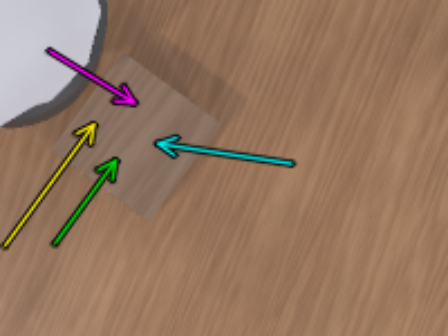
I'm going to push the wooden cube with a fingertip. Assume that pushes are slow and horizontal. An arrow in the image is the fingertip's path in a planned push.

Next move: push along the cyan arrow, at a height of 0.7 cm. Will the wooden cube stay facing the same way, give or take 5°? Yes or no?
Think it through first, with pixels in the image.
The push goes from (292, 163) to (158, 143).
In the image, it goes mostly left.
The center of mass is at (134, 138).
The push's line passes through the center of mass.
Pushing left, through the center of mass, slides it with almost no turn.
Answer: Yes
